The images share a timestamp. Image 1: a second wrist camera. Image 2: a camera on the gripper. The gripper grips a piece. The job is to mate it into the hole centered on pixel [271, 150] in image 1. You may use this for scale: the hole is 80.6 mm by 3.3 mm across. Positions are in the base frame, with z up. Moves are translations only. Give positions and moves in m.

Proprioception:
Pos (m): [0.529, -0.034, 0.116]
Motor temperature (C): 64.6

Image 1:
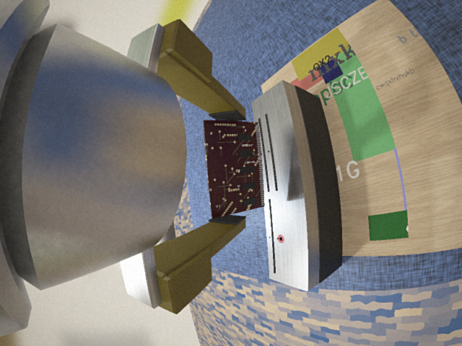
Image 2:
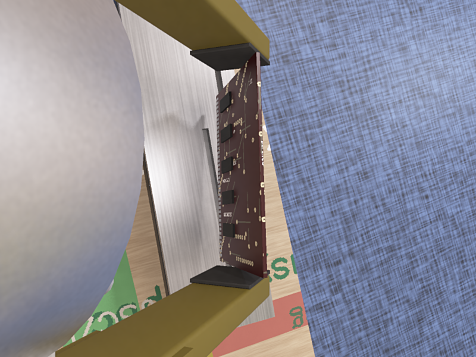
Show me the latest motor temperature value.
64.6 C

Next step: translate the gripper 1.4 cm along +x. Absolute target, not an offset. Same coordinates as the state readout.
[0.543, -0.034, 0.116]
